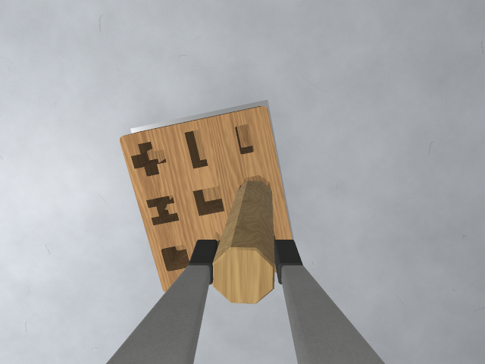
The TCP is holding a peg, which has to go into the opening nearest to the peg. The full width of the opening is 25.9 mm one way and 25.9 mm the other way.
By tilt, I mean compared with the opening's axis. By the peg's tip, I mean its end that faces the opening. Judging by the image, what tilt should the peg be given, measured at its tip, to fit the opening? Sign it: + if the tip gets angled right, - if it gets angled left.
-3.8°
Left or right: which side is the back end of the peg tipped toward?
Left
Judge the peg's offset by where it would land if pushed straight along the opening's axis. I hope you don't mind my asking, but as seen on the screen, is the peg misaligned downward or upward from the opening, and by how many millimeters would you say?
Upward, 1.9 mm
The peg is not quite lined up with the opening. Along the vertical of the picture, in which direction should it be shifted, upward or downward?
Downward
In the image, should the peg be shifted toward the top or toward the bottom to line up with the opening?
Toward the bottom
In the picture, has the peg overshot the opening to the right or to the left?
It has overshot to the left.
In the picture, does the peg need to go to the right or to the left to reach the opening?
It needs to go to the right.
